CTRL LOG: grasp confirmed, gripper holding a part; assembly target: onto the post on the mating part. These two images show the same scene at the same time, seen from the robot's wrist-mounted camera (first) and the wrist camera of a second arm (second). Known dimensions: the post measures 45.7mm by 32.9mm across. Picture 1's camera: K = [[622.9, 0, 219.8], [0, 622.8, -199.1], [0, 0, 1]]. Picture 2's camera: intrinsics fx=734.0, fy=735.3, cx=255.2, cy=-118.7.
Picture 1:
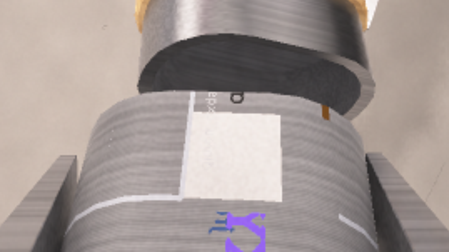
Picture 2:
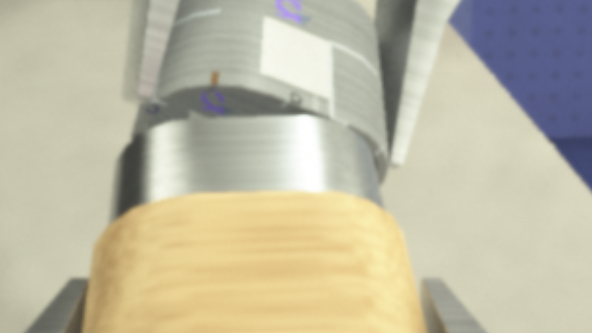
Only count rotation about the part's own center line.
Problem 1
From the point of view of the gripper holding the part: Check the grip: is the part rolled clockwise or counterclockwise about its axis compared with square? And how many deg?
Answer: 3° counterclockwise
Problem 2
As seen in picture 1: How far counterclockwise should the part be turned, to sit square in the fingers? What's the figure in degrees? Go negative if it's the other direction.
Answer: -3
